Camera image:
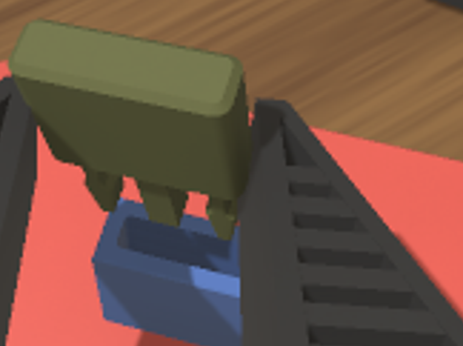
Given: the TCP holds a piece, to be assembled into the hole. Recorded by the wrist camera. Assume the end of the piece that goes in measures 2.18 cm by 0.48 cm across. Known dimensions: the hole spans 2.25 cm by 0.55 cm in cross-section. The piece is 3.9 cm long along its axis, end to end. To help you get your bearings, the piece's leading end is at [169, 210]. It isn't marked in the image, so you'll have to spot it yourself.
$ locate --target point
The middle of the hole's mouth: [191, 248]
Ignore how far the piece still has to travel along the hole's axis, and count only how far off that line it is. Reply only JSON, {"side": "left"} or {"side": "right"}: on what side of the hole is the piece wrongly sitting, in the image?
{"side": "left"}
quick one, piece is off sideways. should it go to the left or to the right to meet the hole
to the right
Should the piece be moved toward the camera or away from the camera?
toward the camera
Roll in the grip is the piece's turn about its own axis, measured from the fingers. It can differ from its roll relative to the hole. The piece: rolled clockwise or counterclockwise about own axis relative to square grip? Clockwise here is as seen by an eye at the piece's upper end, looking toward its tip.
clockwise
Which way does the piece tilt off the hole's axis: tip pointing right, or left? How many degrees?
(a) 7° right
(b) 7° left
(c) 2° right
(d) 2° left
a
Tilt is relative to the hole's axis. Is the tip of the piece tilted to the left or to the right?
The tip is tilted to the right.
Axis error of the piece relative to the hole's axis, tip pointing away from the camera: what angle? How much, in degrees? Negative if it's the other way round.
2
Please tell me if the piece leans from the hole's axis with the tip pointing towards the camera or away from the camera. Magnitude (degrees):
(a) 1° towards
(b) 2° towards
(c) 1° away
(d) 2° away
d
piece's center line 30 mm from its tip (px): [135, 103]
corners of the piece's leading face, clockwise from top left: [111, 180], [240, 210], [231, 241], [100, 210]
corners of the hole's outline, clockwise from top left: [125, 214], [267, 250], [259, 283], [114, 246]
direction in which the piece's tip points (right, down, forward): [0.10, 0.53, 0.84]
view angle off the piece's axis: 25°
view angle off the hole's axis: 24°
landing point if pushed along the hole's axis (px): [171, 243]
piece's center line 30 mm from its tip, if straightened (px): [165, 94]
